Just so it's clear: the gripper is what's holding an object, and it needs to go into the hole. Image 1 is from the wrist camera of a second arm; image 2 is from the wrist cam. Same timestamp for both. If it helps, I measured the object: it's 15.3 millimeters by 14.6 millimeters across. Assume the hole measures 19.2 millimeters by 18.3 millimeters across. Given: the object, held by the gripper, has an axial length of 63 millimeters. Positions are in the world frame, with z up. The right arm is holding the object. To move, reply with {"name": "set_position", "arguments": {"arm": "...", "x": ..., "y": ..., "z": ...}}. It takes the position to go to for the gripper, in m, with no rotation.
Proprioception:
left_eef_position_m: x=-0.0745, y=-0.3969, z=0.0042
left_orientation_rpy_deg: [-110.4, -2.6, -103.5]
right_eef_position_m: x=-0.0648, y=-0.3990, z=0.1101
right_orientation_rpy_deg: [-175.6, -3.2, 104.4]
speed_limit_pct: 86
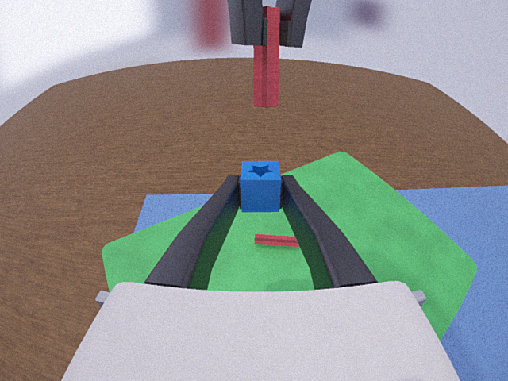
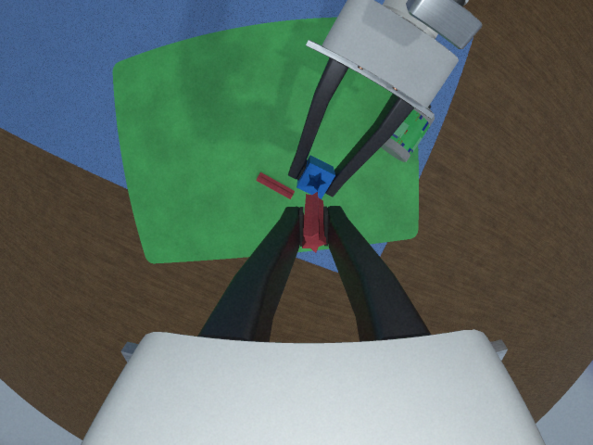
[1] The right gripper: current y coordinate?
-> -0.3990 m
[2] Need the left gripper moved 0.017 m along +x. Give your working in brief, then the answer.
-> Now at x=-0.0745, y=-0.3969, z=0.0042
Move by x=0.0170, y=0.0000, z=0.0000
x: -0.0745 + 0.0170 = -0.0575
y: -0.3969 + 0.0000 = -0.3969
z: 0.0042 + 0.0000 = 0.0042
So: {"name": "set_position", "arguments": {"arm": "left", "x": -0.0575, "y": -0.3969, "z": 0.0042}}
